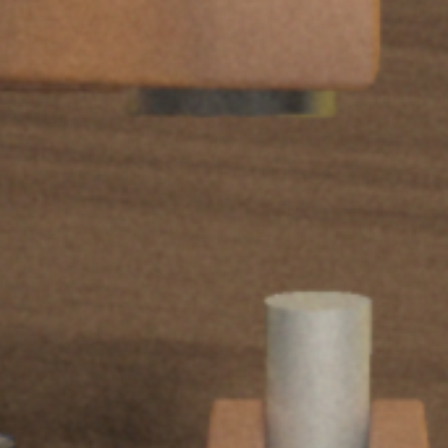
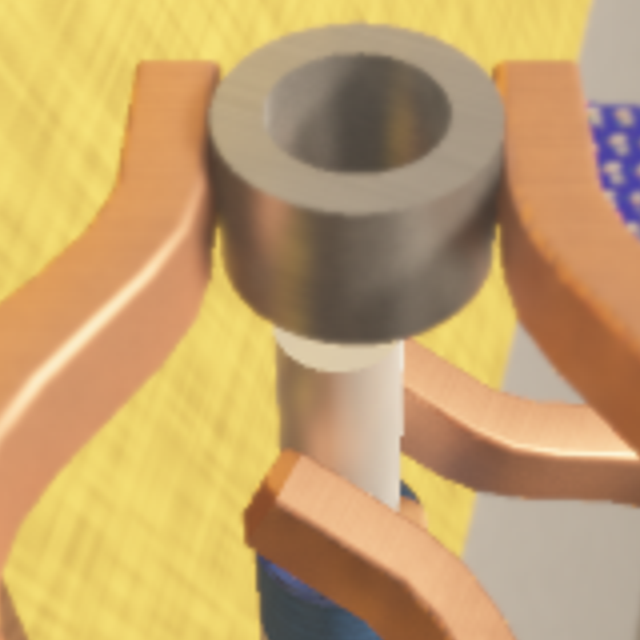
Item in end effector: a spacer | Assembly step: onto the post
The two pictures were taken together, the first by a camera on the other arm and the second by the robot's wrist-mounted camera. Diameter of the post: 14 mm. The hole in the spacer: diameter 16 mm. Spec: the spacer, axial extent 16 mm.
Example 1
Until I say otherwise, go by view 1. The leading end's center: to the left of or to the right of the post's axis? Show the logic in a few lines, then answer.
Leading end at (232, 115), post at (317, 300)
Gap along the axis ≈ 23.5 mm
Pushed straight on, it lands at (236, 309)
Its miss has a component of 81.7 px left
Scale that way ≈ 7.8 px/mm
Offset = 81.7 / 7.8 = 10.5 mm
Answer: Left
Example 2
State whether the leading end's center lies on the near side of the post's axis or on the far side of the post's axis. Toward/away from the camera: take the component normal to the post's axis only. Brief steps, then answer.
View 1: leading end at (232, 115), post at (317, 300)
View 2: leading end at (357, 244), post at (338, 321)
Let g be the gap along the axis, d the offset away from view 1's camera, and s the offset to the right in view 1
s ≈ -10.5 mm
In view 1 it looks 21.9 mm out along the axis: 0.98 g + 0.18 d + 0.01 s = 21.9
In view 2 it looks 1.8 mm across the axis (right is positive): -0.93 d + 0.37 s = 1.8
Solving: g = 23.6 mm, d = -6.1 mm
Answer: Near side
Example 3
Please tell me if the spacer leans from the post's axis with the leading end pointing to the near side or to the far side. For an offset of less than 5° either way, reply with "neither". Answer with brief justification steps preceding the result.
If it were straight, the spacer would be seen about 90° from end-on
It's seen about 90° from end-on
Its tail end leans 90 - 90 = 0°
Answer: neither
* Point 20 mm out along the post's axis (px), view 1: (318, 144)
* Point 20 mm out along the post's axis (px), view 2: (337, 183)
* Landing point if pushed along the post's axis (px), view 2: (357, 410)
